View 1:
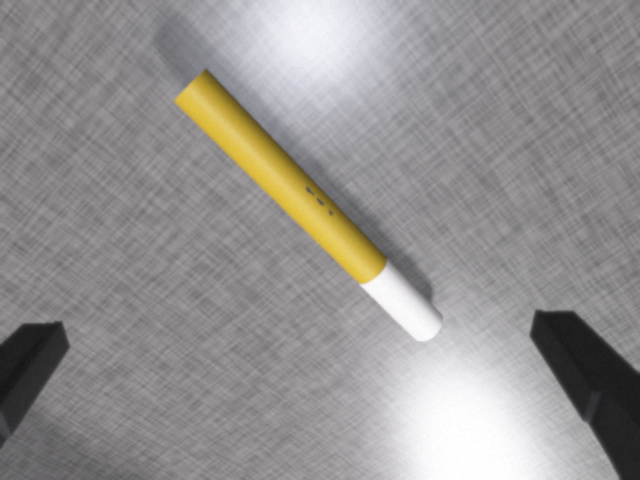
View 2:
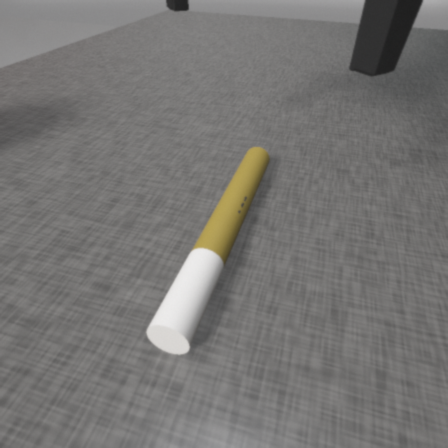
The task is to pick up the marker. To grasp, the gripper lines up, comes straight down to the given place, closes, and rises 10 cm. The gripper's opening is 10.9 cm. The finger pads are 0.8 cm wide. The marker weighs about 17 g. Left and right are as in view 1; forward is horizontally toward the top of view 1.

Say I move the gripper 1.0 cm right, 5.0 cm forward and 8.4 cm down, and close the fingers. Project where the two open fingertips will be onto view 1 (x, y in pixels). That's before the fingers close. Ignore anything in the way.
(170, 58) and (489, 52)

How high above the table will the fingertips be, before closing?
0.6 cm

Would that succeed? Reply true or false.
false

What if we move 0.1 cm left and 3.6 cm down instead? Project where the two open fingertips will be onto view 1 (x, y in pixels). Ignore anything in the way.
(118, 256) and (480, 248)
